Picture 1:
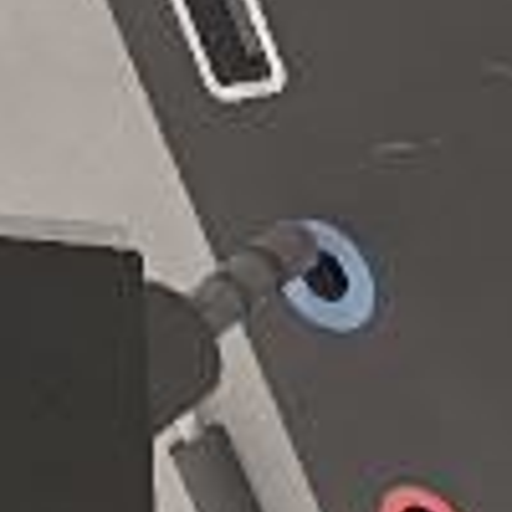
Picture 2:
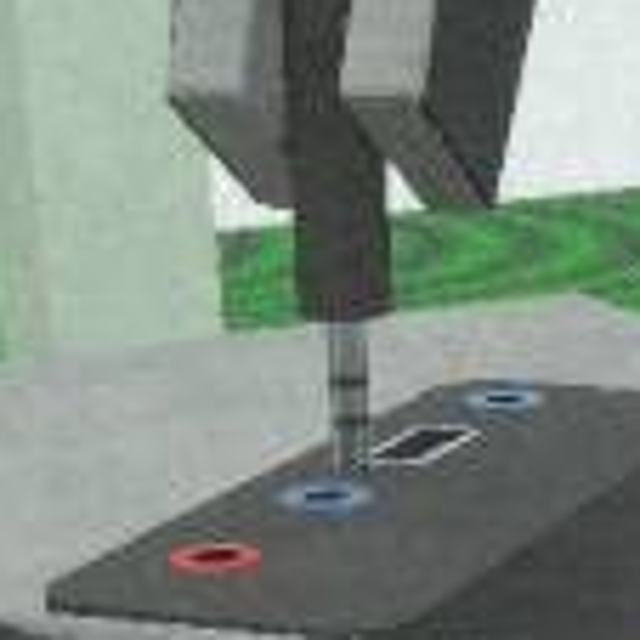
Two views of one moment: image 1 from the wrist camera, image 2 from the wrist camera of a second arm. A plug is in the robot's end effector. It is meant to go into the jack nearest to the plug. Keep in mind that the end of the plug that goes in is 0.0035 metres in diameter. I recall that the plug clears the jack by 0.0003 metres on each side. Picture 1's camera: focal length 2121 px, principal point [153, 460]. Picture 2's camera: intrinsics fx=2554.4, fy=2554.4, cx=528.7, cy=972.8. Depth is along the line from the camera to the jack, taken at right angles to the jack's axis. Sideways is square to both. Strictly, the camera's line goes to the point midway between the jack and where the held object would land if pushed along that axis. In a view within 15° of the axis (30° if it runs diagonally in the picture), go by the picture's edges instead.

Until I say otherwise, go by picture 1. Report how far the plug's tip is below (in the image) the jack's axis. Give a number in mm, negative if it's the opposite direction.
-2.7

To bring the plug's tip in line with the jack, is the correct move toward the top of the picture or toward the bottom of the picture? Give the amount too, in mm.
2.7 mm down

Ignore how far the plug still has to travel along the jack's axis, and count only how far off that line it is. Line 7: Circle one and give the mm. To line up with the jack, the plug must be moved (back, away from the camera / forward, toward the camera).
Back, away from the camera, 2.4 mm

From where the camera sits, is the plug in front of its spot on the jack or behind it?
in front

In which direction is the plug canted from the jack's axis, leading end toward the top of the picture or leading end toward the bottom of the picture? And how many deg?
1° down

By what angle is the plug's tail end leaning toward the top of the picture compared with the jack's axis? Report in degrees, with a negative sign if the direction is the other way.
1
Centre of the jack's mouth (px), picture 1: [323, 275]
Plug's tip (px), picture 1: [302, 239]
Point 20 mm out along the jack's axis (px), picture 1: [133, 426]
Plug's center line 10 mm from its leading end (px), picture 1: [208, 310]
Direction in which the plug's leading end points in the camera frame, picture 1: [0.64, -0.51, 0.58]
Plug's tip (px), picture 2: [352, 470]
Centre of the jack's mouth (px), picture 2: [325, 496]
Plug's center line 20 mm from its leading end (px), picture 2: [342, 243]
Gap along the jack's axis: 1.7 mm
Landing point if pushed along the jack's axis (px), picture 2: [353, 488]
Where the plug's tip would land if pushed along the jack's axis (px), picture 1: [317, 228]
